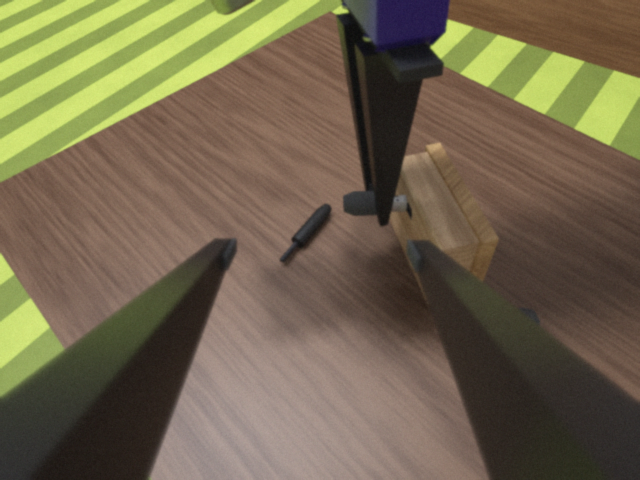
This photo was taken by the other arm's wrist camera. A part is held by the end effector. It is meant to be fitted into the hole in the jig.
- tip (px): [406, 202]
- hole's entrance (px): [409, 210]
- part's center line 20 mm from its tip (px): [372, 203]
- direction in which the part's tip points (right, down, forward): [1.00, -0.01, -0.02]
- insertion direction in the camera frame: [0.97, -0.22, 0.12]
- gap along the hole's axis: 1.1 mm
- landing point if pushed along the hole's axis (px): [407, 202]
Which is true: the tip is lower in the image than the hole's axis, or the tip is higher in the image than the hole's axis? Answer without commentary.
higher
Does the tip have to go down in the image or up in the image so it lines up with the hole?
down
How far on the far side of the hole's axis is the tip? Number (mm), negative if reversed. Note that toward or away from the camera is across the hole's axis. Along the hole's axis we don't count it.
-0.5
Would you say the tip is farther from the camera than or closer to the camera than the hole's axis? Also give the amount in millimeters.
0.5 mm closer
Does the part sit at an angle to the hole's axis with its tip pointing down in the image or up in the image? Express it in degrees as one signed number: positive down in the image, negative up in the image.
12
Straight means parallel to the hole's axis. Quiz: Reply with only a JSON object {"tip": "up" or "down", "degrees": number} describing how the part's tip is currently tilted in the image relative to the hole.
{"tip": "down", "degrees": 12}
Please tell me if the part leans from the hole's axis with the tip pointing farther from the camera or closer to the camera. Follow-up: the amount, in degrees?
8 deg closer
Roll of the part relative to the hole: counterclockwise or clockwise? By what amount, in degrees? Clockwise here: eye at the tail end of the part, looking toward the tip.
Hard to tell from this view: probably between 11 deg clockwise and 24 deg counterclockwise. I'd look again from closer, or from another side.
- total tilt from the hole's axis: 15 deg
